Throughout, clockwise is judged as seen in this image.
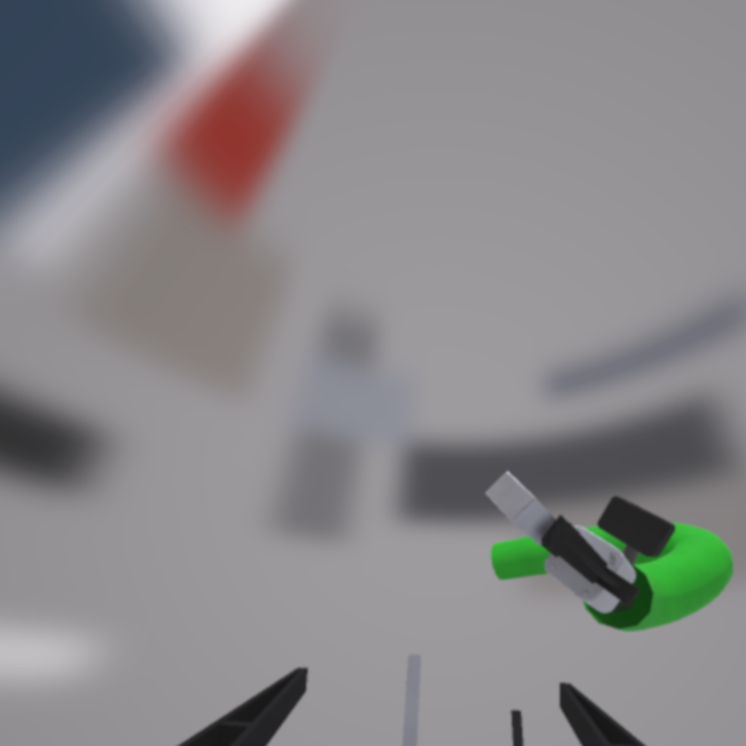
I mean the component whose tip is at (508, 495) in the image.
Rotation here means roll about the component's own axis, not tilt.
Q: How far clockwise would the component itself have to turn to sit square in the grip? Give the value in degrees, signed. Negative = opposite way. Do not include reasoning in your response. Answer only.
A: -10
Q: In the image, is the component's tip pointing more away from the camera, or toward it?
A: Toward
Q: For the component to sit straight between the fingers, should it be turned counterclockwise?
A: Yes
